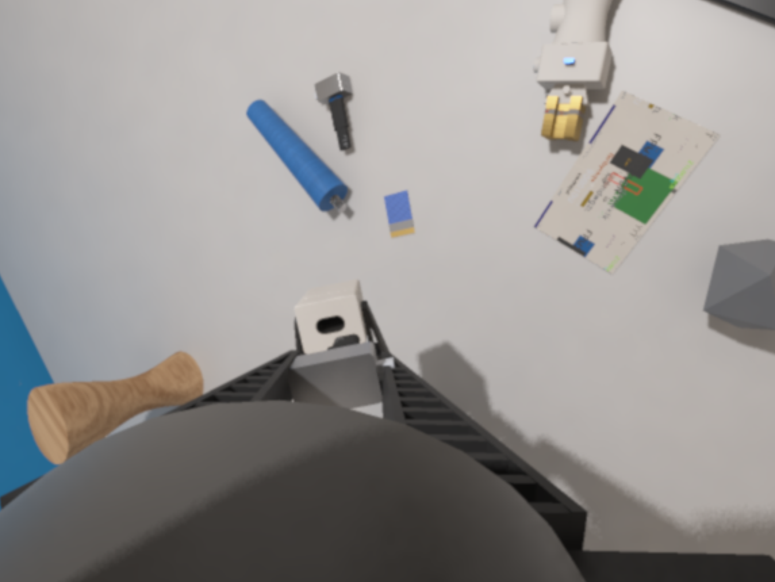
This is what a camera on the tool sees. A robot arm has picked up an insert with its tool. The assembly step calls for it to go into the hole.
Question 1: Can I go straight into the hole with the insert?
No. Shift the insert 7.4 mm left and 2.6 mm up in the image. Then guide it straight in.
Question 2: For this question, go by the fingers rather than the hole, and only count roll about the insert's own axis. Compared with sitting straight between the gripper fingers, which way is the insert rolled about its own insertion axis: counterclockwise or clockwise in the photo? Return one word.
counterclockwise
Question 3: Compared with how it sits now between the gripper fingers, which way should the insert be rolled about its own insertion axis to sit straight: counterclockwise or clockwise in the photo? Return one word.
clockwise
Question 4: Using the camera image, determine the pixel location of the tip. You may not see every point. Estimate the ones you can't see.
[347, 340]
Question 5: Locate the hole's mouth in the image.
[330, 325]
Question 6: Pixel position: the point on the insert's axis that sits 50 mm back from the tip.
[334, 385]
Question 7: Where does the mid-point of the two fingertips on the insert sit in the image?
[340, 363]
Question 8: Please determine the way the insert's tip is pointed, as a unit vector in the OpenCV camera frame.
[0.02, -0.16, 0.99]
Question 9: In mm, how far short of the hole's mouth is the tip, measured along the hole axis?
Can't tell exactly when looking along the axis: about 8 to 29 mm. A look from the side would help.
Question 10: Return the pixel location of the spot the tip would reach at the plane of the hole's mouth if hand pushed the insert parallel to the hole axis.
[348, 331]
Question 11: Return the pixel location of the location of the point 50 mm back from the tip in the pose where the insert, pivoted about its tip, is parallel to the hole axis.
[338, 390]
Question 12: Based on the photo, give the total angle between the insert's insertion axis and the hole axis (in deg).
2 deg
